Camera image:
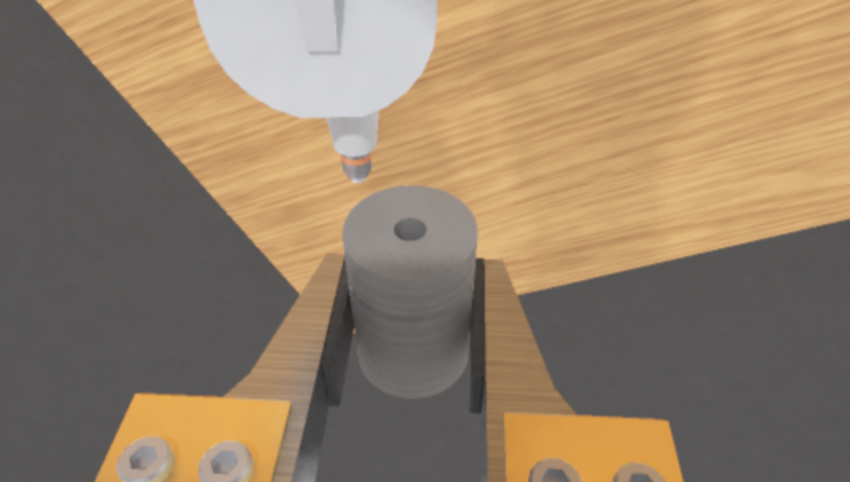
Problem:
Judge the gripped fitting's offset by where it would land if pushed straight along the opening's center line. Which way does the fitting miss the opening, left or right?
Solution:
left
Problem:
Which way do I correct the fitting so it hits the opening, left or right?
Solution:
right
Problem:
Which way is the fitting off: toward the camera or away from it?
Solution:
Away from the camera, 8 mm.
